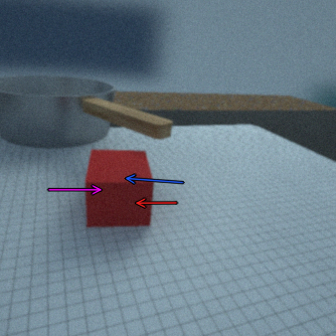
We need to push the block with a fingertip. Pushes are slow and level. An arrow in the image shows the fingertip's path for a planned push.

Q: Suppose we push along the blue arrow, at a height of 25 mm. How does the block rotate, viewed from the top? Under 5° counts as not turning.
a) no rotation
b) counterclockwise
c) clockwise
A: a

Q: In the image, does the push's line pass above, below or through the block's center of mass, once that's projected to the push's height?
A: Through it

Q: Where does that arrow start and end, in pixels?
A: From (182, 182) to (126, 178)
